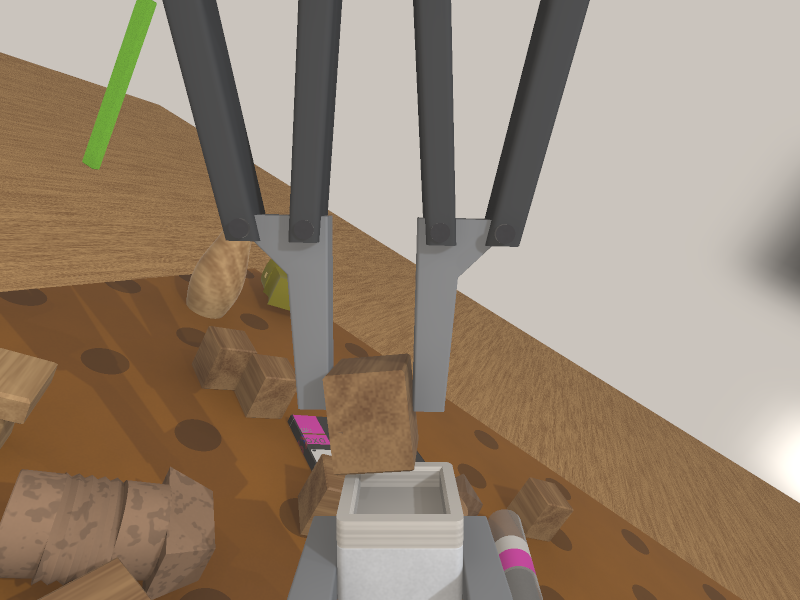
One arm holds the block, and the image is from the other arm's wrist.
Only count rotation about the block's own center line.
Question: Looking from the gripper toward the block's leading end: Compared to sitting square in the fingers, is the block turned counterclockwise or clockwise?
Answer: clockwise
